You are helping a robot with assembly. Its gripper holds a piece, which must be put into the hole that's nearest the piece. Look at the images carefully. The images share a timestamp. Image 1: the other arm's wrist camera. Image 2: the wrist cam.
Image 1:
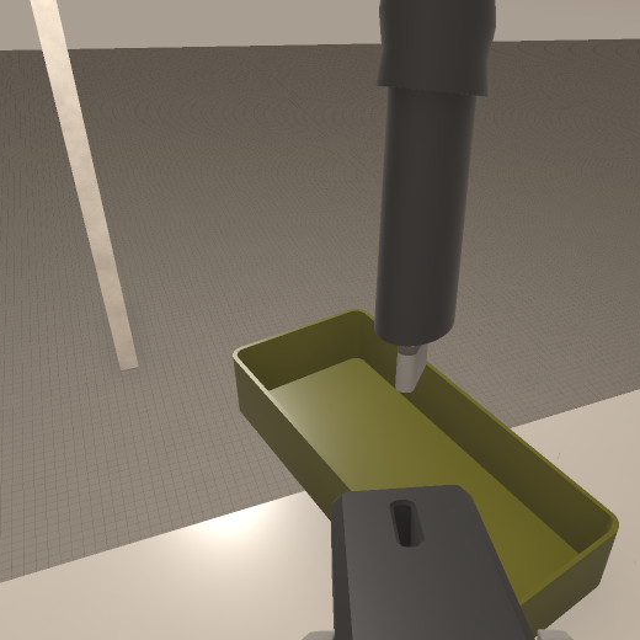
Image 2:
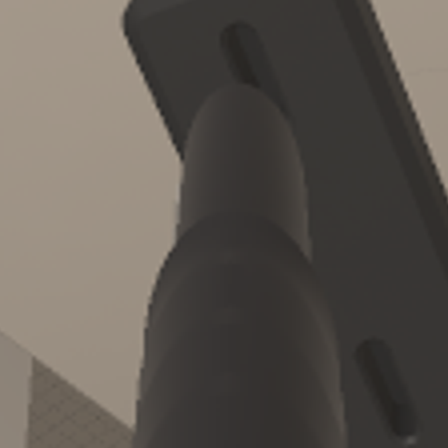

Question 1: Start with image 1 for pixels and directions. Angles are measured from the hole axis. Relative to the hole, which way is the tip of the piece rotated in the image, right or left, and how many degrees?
Left, 3 degrees

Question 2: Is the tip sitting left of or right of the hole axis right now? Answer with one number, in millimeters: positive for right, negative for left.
0.4

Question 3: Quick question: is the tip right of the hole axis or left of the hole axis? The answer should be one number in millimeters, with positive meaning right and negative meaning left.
0.4

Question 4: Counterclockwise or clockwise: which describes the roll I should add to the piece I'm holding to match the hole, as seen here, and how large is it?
Counterclockwise, 19°.

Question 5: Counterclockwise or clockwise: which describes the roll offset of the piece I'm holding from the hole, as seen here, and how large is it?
Clockwise, 19°.

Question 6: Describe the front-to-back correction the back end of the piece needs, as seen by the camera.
Leaning away from the camera
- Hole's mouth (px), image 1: (406,521)
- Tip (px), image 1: (411,376)
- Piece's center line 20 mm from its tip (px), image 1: (422,238)
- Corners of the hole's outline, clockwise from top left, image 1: (392,502), (410,501), (421,543), (401,545)
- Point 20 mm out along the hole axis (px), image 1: (407,398)
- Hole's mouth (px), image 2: (257,83)
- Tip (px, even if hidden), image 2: (244,160)
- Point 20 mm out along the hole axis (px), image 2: (242,146)
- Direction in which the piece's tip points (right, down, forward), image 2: [-0.07, -0.38, 0.92]
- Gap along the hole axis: 23.5 mm
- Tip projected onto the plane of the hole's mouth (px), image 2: (262,85)
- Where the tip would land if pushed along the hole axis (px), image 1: (409,522)

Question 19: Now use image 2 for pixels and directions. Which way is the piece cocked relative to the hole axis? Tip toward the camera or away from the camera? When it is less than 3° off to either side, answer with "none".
none

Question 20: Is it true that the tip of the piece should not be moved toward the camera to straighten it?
Yes
